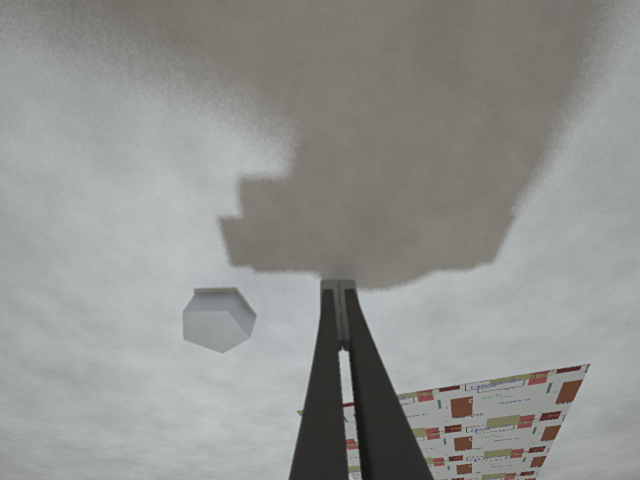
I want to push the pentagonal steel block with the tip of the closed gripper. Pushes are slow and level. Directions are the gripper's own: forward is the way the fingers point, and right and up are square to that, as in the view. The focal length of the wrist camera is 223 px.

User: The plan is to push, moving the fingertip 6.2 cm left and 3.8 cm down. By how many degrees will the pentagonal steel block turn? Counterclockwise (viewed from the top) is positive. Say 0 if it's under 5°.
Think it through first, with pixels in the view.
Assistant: The push goes from (337, 285) to (226, 336).
In the view, it goes mostly left.
The center of mass is at (218, 321). Projected to the push's height, it's at (220, 317).
The push's line passes below the center of mass.
Pushing left, below the center of mass, turns it clockwise.
Answer: -61

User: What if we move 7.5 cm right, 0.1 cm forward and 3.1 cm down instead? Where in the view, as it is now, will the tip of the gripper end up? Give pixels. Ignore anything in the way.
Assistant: (471, 325)

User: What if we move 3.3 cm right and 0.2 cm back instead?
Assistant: (407, 287)
